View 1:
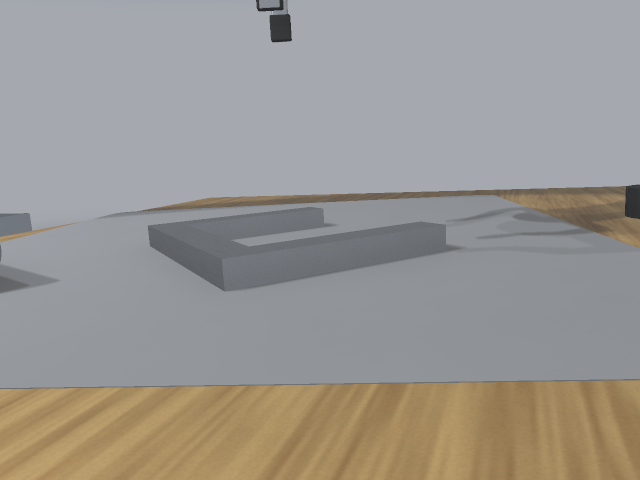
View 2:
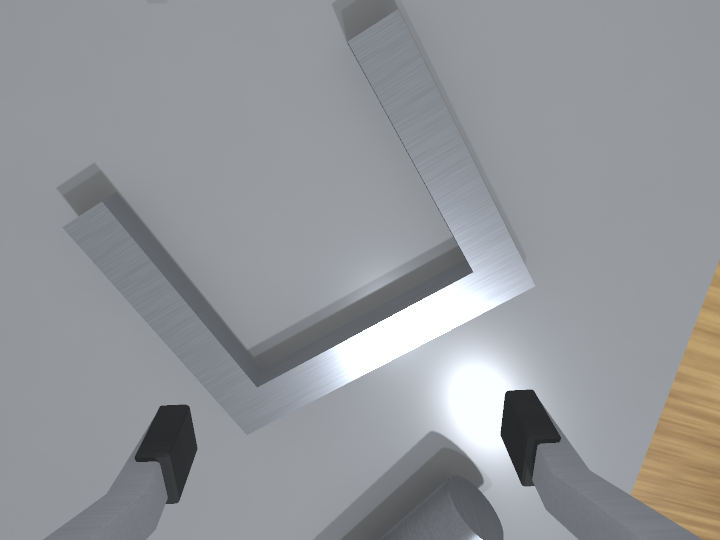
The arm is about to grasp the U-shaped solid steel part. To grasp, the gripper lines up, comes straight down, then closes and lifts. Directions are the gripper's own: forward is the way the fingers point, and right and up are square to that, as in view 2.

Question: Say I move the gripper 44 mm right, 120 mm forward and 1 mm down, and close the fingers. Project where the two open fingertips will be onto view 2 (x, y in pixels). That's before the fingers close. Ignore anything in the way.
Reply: (365, 237) and (518, 232)

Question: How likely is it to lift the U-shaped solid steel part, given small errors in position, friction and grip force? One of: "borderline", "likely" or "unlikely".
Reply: unlikely

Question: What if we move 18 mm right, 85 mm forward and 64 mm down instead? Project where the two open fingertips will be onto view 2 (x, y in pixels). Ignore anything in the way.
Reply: (310, 407) and (469, 400)

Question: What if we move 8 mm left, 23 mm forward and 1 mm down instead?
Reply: (187, 372) and (447, 361)

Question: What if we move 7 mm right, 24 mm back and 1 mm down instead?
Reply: (198, 523) and (577, 504)

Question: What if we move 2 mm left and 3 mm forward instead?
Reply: (189, 419) and (490, 405)

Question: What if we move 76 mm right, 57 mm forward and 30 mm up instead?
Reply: (480, 209) and (700, 202)

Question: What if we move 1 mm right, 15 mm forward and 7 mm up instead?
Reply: (208, 361) and (489, 349)

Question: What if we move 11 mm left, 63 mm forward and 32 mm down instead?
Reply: (220, 379) and (410, 371)
